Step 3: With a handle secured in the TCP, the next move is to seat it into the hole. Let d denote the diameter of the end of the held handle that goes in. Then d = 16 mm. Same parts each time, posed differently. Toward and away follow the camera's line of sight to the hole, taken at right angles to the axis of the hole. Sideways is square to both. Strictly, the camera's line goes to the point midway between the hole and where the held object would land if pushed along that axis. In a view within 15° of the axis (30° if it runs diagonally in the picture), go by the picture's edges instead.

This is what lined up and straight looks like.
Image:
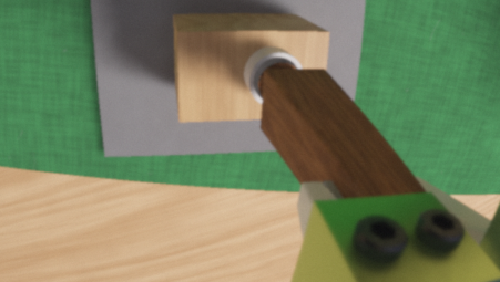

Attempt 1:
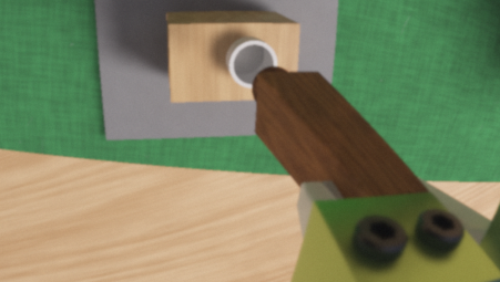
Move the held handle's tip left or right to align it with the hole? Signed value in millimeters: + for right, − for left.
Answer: 0

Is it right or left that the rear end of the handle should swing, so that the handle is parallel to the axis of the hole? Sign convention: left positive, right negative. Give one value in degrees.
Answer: 2

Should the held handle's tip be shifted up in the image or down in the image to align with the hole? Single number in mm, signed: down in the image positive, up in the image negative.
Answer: 0

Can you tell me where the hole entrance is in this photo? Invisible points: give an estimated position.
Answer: (253, 64)

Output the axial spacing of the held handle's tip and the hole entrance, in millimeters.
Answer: 29

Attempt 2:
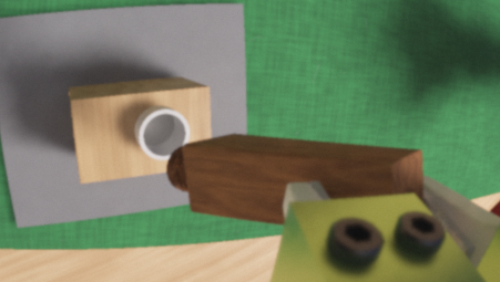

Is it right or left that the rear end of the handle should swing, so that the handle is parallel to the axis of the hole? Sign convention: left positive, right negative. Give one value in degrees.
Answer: 15

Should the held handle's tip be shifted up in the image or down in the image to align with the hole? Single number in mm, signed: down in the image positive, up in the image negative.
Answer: -5

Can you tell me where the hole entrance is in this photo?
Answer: (164, 135)

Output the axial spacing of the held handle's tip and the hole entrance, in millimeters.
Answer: 27

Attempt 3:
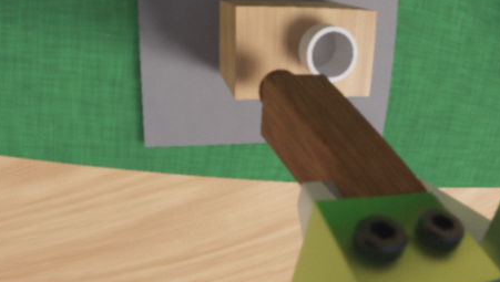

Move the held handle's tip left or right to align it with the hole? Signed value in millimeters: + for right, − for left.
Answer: 21

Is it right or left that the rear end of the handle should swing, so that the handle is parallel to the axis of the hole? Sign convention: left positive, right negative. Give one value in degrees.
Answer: 0

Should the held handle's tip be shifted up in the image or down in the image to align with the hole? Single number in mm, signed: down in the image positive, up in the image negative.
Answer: -13

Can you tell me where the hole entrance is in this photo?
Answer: (333, 54)

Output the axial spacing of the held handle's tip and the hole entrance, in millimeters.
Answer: 3

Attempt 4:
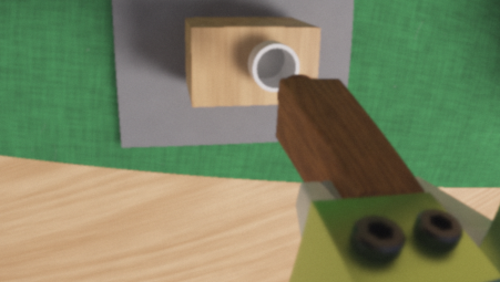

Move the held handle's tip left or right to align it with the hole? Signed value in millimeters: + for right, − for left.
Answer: 0

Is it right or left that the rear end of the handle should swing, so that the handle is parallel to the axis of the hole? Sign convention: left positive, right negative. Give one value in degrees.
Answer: -6

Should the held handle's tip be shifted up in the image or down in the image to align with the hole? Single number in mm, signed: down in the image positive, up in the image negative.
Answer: -3

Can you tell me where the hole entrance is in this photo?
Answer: (276, 68)

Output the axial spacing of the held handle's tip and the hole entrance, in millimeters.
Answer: 27

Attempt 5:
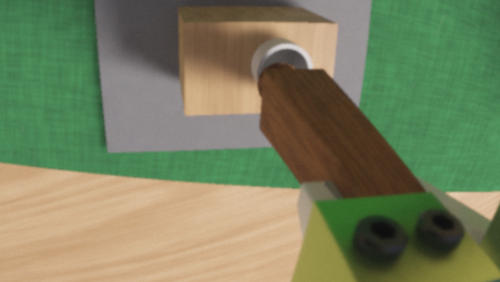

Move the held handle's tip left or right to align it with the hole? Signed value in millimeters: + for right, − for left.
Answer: 2

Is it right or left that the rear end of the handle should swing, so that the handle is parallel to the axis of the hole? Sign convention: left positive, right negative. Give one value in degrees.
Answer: 0

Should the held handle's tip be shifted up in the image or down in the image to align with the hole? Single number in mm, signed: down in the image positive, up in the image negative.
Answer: -4

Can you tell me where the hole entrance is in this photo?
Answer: (285, 72)

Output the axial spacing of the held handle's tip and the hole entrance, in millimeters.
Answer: 0

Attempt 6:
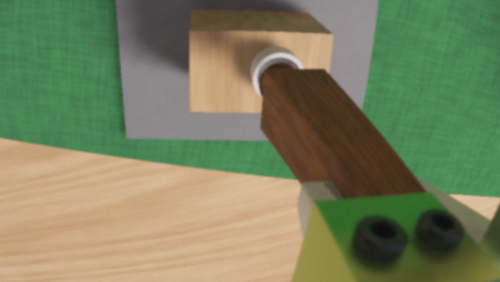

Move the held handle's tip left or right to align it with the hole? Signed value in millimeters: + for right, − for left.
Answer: 1

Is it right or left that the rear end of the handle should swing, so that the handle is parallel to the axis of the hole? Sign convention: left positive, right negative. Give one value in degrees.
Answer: 7

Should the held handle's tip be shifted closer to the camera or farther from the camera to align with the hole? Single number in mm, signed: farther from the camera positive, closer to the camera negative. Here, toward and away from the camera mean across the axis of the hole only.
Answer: 4

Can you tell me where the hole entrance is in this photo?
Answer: (279, 78)

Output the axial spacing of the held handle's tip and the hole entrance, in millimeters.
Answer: 13

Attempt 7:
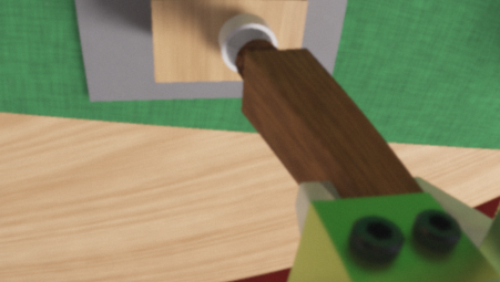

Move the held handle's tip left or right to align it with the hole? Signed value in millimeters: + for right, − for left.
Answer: -1

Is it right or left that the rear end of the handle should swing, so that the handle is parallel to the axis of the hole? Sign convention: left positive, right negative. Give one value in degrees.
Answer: 10

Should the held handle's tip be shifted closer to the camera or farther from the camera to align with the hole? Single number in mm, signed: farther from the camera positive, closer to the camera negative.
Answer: 2

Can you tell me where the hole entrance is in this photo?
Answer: (250, 49)

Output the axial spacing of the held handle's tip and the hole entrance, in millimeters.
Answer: 10
